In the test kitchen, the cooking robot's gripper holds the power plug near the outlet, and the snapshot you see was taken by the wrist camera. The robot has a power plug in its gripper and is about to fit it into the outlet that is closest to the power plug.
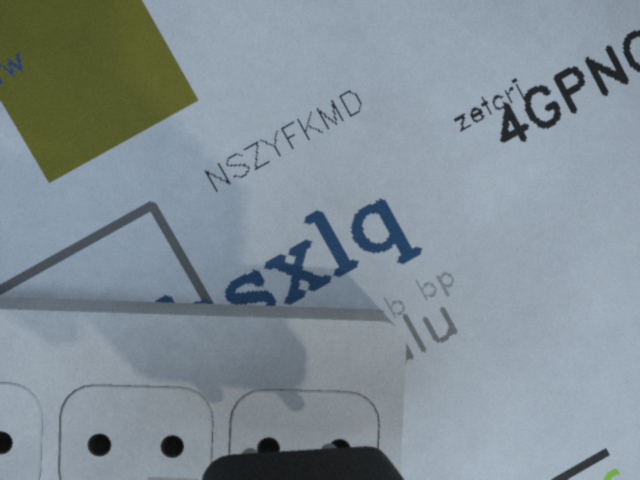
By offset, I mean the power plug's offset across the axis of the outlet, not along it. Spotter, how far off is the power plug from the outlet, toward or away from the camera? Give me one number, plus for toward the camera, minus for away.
+5.0 mm
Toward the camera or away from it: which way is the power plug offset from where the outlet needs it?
Toward
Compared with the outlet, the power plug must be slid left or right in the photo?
Right
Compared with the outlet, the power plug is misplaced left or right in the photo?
Left
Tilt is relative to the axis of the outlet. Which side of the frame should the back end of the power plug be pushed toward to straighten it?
Left
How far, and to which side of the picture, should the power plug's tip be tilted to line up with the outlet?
8.7° to the right
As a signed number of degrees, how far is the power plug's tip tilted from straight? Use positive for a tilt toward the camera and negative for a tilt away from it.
-2.9°
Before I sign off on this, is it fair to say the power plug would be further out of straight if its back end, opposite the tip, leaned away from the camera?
No
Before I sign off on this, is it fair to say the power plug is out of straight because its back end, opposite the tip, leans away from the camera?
No
